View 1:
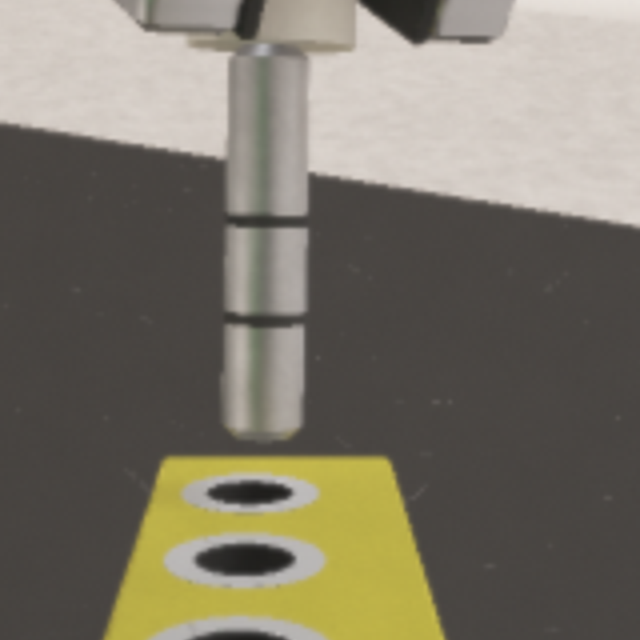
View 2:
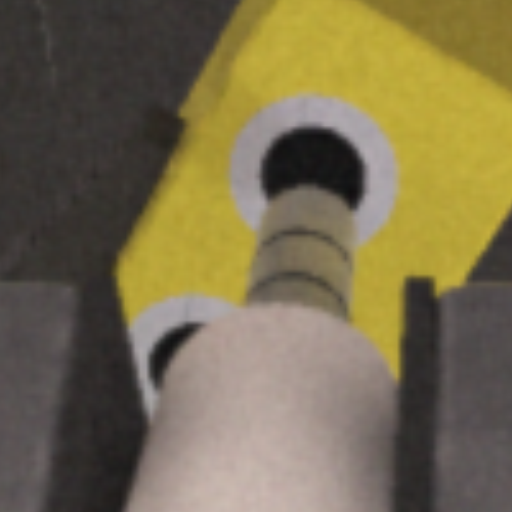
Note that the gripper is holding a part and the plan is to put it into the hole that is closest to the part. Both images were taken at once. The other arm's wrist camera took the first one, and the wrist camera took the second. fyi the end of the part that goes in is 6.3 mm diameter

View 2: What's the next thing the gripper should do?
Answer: Swing the part's tail end 2 degrees away from the camera, pivoting on its leading end. Shift the part 0.06 cm left and 0.16 cm toward the camera. Then slide it straight in.
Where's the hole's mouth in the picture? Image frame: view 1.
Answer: (250, 493)
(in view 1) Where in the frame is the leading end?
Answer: (261, 435)
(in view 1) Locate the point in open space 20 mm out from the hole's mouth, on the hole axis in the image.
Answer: (249, 247)
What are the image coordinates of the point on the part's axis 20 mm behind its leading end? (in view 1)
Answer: (267, 180)
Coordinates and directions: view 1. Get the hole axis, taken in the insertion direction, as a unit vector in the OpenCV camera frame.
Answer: [0.00, 0.98, 0.21]
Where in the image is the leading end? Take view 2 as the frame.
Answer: (308, 230)
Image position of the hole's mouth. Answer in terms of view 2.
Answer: (313, 177)
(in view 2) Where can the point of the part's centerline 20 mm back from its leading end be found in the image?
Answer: (291, 347)
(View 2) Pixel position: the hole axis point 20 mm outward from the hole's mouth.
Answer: (282, 293)
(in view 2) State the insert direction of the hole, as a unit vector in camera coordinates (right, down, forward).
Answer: [0.03, -0.49, 0.87]
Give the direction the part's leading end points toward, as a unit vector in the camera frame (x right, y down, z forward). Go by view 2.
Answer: [-0.01, -0.46, 0.89]
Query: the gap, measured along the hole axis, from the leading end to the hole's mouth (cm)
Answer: 0.52 cm
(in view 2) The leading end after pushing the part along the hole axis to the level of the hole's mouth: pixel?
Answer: (316, 202)
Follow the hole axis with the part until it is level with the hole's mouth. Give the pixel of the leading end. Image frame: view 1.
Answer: (261, 498)
